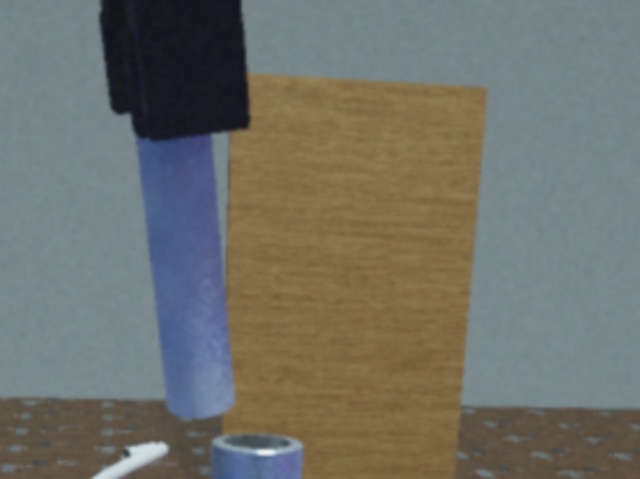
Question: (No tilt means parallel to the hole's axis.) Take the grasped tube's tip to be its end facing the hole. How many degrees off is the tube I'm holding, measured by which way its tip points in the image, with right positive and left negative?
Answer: 6°

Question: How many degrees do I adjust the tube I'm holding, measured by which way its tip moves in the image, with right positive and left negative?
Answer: -6°

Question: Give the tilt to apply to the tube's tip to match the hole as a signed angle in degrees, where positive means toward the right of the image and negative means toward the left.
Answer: -6°

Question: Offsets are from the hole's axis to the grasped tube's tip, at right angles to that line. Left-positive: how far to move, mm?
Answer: -13.7 mm

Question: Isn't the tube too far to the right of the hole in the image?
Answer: No

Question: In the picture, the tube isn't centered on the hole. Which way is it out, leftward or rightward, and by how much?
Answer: Leftward, 13.7 mm

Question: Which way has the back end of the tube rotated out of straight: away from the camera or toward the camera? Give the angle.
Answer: Toward the camera, 16°

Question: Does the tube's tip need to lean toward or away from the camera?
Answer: It needs to lean toward the camera.

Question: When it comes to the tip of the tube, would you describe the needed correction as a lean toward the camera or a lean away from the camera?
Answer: Toward
